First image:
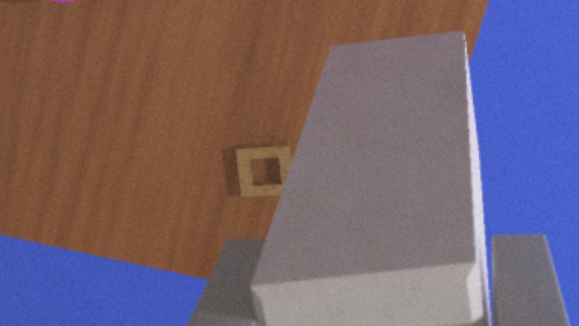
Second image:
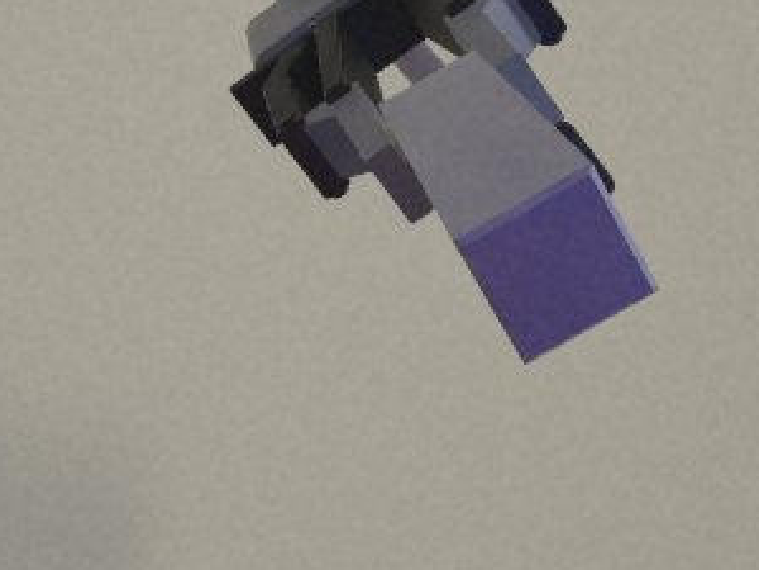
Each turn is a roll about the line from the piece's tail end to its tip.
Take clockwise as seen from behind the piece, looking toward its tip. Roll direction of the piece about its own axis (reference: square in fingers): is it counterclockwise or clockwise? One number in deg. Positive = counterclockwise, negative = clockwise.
6
